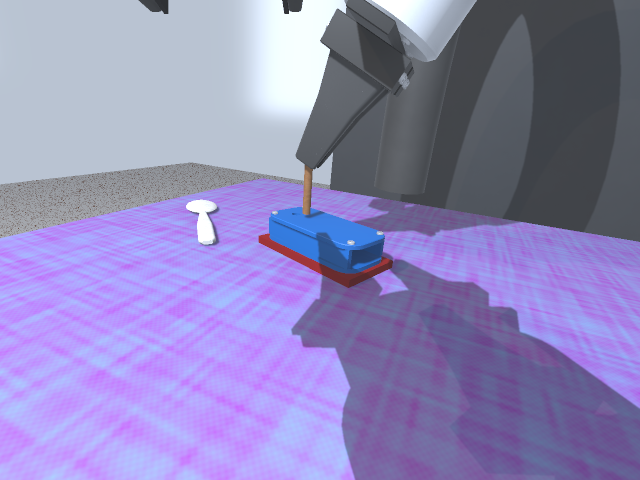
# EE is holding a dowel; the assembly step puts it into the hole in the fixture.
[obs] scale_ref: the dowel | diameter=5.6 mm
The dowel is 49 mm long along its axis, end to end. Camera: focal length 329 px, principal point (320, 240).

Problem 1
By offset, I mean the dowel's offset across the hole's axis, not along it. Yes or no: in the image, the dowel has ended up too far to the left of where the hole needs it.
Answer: No
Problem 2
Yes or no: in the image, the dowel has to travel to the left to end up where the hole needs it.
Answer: Yes
